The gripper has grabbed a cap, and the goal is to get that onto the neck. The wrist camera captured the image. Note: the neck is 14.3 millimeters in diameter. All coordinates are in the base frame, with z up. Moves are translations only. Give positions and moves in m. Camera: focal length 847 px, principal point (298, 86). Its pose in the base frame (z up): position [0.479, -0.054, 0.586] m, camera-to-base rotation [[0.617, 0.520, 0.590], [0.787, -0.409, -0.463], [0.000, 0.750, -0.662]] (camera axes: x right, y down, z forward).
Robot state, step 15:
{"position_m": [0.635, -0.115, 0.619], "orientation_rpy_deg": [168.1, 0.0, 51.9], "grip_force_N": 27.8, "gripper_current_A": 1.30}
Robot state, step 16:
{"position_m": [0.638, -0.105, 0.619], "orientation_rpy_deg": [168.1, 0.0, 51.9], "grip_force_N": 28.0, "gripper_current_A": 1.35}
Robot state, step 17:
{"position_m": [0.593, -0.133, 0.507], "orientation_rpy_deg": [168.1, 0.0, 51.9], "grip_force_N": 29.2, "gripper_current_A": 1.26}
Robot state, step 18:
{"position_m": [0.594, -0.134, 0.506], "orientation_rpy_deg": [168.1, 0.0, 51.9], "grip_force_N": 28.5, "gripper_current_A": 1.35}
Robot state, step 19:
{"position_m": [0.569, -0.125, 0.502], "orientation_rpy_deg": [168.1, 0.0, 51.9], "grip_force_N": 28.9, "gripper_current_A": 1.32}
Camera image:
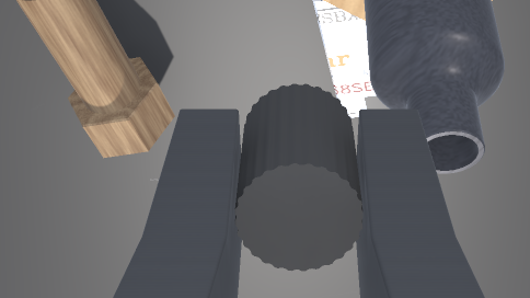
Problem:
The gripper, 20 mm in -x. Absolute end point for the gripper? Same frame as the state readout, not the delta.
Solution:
[0.549, -0.125, 0.502]
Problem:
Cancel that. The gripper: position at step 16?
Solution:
[0.638, -0.105, 0.619]
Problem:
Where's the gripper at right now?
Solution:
[0.569, -0.125, 0.502]
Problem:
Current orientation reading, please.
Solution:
[168.1, 0.0, 51.9]
